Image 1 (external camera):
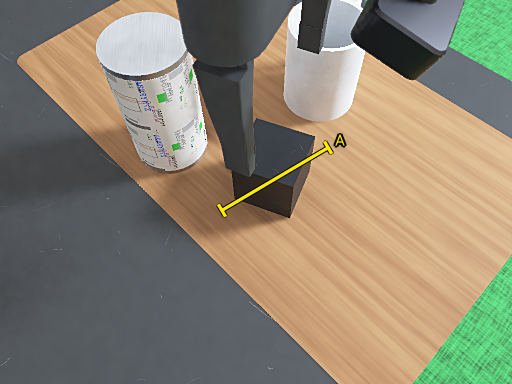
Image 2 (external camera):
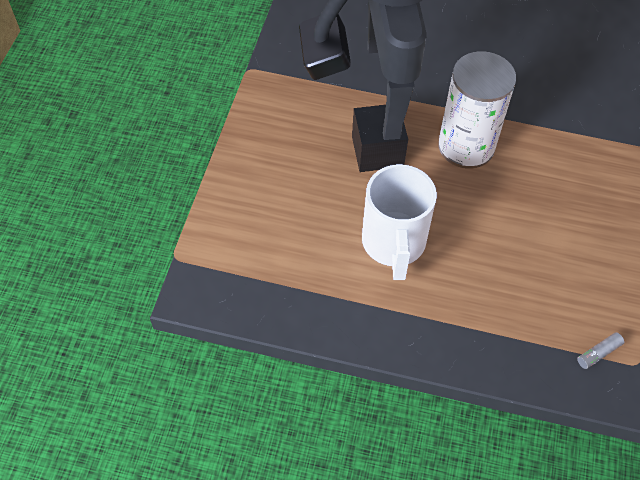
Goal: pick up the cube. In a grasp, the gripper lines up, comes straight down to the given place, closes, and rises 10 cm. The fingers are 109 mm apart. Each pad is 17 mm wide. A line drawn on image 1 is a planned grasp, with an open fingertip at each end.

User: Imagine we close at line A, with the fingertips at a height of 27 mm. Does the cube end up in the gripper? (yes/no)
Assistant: yes
